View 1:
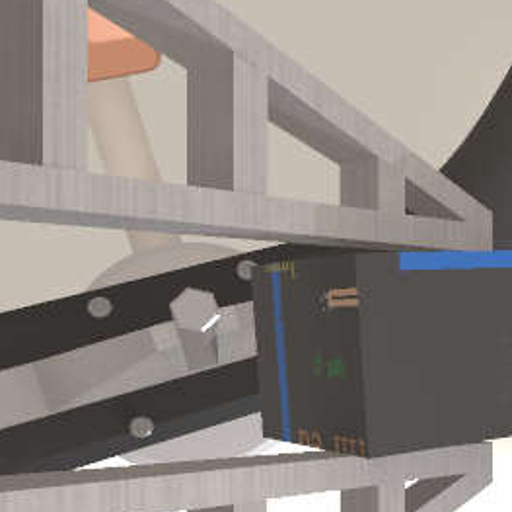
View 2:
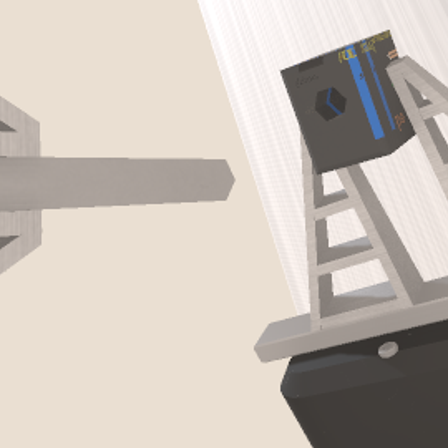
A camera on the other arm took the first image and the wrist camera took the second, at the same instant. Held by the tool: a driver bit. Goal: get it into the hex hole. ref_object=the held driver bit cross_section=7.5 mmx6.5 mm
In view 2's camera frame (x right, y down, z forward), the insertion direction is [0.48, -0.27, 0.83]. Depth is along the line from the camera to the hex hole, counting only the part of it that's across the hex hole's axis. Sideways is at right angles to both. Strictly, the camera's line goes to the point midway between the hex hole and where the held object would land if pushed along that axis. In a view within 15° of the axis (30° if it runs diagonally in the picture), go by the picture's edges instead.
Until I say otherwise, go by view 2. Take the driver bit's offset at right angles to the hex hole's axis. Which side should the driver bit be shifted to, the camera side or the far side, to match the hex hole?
The far side, 4.1 mm.

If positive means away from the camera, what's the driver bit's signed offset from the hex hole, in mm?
-4.1 mm

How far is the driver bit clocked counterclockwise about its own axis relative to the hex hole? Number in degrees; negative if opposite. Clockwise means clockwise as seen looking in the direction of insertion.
-12

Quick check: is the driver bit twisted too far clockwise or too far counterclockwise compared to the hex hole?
clockwise

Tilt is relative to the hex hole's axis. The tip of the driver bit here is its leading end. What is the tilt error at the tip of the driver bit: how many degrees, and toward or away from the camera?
2° toward the camera

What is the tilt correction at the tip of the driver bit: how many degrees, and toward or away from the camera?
2° away from the camera

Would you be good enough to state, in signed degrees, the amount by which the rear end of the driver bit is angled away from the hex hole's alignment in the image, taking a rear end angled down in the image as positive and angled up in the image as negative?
-17°
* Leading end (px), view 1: [195, 309]
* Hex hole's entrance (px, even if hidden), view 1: [378, 339]
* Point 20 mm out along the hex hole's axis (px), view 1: [309, 338]
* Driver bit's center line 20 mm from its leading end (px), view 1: [195, 320]
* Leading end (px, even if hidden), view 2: [218, 180]
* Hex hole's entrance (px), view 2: [330, 104]
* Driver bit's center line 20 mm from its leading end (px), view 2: [131, 181]
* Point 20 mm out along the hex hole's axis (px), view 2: [294, 123]
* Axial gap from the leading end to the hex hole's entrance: 61.5 mm
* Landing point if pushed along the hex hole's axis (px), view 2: [350, 104]
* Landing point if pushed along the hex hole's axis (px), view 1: [364, 302]

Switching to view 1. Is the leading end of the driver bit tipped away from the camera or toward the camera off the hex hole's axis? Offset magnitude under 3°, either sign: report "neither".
Toward

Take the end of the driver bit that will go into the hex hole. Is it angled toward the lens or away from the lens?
Toward the lens
